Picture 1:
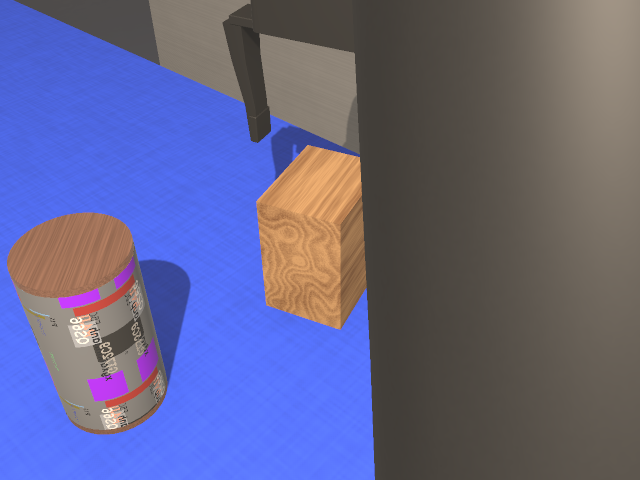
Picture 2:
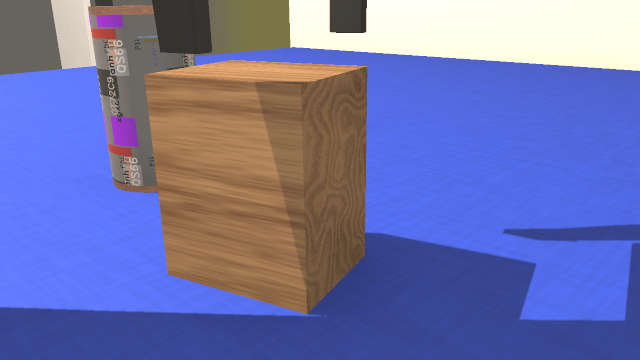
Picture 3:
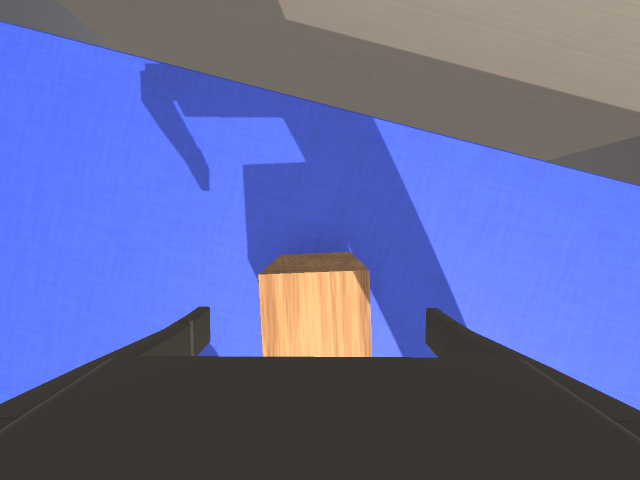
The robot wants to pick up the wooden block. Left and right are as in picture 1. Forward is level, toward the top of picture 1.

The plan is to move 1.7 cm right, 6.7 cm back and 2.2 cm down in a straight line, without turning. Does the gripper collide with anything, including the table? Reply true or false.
true
